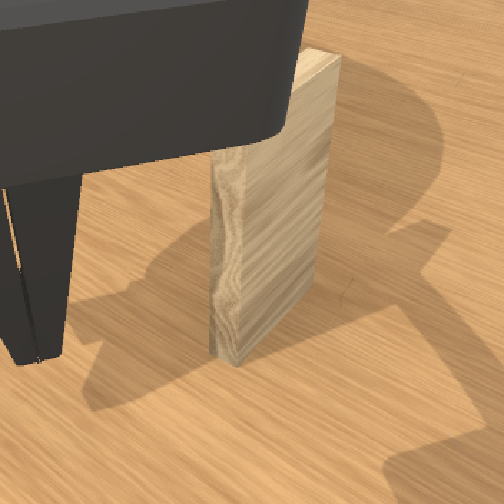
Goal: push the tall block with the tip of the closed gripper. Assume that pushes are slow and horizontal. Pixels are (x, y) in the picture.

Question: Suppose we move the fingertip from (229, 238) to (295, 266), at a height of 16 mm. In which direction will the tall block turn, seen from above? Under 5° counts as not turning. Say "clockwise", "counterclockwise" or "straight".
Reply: clockwise
